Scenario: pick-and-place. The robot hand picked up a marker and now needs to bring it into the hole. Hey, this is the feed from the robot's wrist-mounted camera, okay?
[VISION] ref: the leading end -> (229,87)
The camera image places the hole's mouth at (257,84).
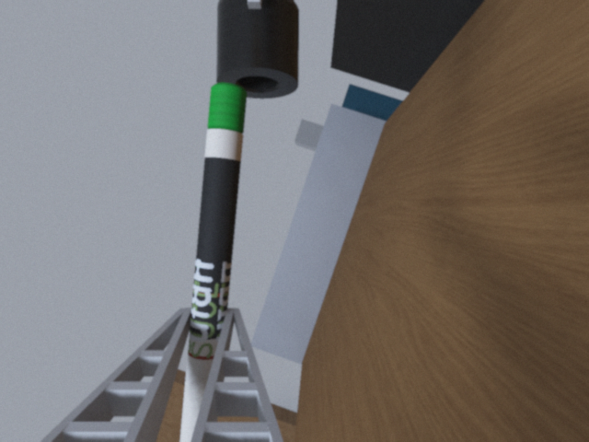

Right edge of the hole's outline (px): (277,86)
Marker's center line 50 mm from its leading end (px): (215,240)
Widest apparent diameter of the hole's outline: 40 px
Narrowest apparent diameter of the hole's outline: 15 px
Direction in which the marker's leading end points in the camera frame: [0.10, -0.99, -0.04]
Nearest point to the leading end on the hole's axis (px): (257,102)
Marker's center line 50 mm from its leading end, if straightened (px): (227,241)
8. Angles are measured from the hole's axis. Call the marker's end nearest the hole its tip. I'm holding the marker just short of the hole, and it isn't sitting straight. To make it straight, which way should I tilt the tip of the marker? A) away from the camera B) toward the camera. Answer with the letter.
A
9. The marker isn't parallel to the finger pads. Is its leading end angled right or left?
Right
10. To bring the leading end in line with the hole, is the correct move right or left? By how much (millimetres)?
Right, 9.7 mm
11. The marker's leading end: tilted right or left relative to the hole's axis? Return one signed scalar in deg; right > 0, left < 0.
+4
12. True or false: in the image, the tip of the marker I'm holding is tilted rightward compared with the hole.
True
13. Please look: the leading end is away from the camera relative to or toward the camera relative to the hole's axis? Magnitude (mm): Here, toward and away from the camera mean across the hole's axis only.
Toward, 12.7 mm
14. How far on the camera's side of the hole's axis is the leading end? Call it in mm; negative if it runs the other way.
+12.7
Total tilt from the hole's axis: 5°
